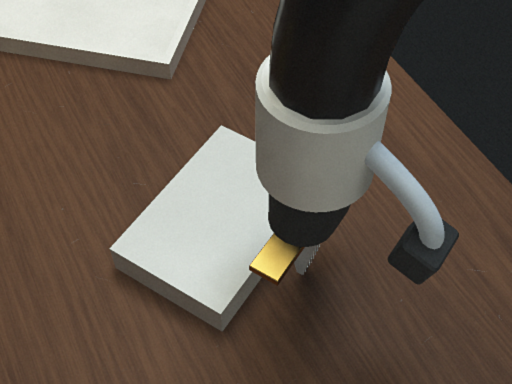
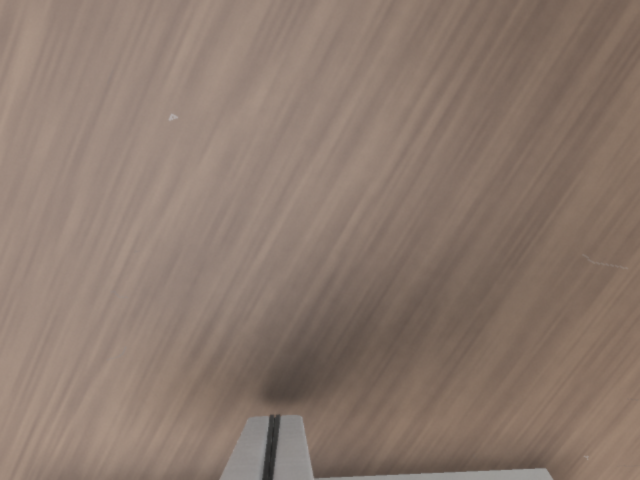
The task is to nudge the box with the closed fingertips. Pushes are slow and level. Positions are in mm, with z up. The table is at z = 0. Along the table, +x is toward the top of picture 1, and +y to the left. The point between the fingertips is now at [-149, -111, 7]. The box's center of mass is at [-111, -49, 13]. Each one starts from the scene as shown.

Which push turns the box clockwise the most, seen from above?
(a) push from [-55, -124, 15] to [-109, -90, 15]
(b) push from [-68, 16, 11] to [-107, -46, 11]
(a)

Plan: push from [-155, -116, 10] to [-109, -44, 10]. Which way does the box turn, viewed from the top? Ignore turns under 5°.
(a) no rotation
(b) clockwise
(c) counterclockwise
a

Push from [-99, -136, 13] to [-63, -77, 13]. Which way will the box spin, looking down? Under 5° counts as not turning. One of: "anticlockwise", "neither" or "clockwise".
anticlockwise

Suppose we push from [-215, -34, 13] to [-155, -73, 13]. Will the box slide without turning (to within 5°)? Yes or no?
No

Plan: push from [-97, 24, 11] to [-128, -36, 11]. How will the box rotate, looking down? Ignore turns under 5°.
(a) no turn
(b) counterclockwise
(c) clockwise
b

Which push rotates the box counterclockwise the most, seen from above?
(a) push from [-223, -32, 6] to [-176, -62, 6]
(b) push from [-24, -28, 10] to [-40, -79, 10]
(a)

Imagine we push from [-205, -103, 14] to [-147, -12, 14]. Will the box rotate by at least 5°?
Yes

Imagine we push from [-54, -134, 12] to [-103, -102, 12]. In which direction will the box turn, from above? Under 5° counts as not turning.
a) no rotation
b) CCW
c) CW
c

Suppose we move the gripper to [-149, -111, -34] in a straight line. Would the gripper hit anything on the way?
Yes
